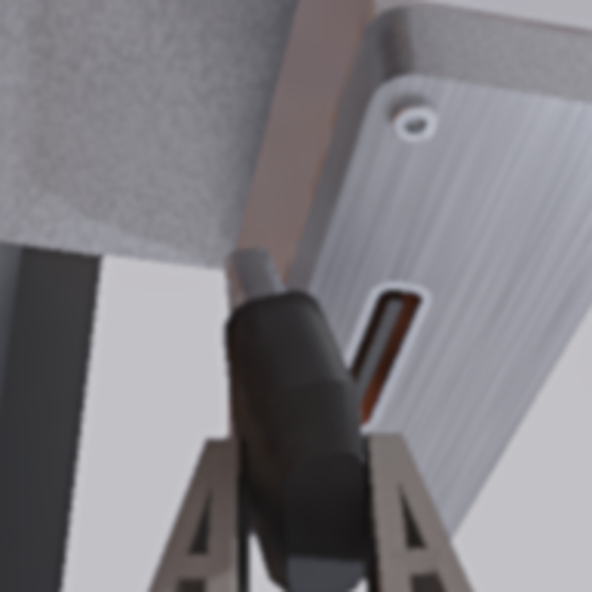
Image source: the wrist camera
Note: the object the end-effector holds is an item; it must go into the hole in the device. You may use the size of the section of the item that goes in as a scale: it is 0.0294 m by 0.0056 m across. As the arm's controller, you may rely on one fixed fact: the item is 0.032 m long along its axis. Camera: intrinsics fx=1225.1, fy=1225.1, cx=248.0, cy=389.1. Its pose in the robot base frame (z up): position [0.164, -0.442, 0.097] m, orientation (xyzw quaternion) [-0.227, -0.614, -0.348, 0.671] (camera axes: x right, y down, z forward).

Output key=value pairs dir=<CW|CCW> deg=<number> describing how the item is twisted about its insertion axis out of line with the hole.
dir=CCW deg=14

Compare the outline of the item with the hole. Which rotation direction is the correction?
Clockwise

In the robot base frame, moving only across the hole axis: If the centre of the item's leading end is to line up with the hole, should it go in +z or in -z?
+z

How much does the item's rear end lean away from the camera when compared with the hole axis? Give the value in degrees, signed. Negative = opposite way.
-3

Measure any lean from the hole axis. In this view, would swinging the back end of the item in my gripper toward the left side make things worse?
No

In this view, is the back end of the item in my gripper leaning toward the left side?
No

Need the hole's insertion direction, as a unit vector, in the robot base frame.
[-1.00, -0.04, 0.00]

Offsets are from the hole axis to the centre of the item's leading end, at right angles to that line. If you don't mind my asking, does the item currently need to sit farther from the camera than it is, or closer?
farther

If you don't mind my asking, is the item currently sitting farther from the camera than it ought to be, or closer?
closer

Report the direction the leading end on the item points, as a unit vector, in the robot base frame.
[-0.97, 0.07, -0.23]

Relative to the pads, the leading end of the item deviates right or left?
Left

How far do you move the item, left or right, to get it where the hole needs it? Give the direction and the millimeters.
16.0 mm right

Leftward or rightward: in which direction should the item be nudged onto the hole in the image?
Rightward

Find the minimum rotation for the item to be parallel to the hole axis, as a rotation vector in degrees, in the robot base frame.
[-1, 14, 6]

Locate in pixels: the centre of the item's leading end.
[252, 336]

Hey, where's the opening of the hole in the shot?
[373, 361]

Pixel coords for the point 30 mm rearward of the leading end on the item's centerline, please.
[320, 522]

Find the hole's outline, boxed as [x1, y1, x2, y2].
[330, 289, 422, 425]

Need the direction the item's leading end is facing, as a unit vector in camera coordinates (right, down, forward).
[-0.25, -0.70, 0.67]

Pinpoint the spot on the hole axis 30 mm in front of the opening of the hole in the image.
[388, 541]

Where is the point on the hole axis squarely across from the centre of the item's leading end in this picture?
[378, 424]

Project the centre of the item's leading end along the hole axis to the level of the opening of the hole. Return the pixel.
[252, 272]
